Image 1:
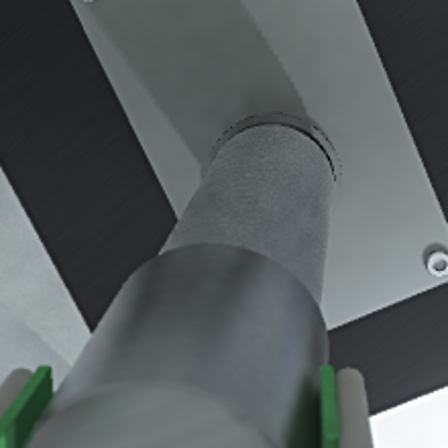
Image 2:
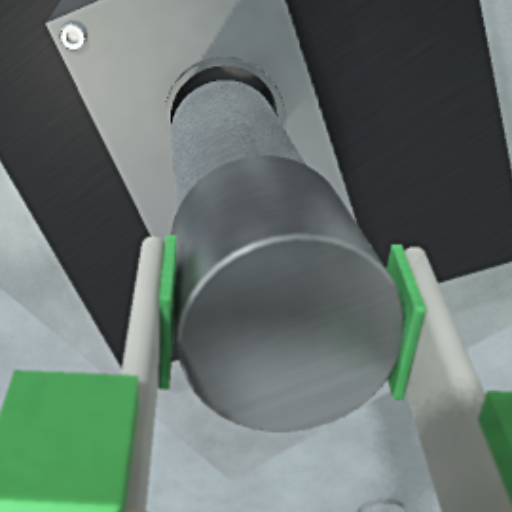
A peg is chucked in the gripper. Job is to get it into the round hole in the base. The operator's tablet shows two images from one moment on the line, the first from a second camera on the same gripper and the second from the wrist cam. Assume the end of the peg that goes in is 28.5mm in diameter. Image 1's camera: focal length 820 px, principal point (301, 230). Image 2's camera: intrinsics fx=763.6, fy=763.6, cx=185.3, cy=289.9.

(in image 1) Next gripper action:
Tilt the peg's rear end 4.5 deg right and 7.2 deg up in the image, pivoting on its tip. Move the peg 1.1 mm down in the image. Then slide it straight in.
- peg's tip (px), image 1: (272, 185)
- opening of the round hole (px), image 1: (273, 183)
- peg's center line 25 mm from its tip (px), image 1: (258, 227)
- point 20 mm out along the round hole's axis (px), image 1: (270, 202)
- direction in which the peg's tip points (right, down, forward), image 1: [0.08, -0.38, 0.92]
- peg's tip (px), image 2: (223, 134)
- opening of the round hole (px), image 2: (223, 118)
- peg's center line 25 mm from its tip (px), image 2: (233, 163)
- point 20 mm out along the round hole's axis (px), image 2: (224, 148)
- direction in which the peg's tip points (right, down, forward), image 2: [-0.05, -0.46, 0.89]
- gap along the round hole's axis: 8.3 mm
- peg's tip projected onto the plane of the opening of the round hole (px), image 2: (223, 122)
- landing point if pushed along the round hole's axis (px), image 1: (273, 178)

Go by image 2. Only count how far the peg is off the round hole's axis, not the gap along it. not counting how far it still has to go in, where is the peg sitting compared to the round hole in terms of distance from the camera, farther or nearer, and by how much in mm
farther, 1.1 mm

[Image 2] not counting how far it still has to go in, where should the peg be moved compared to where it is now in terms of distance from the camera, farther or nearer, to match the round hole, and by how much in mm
nearer, 1.1 mm
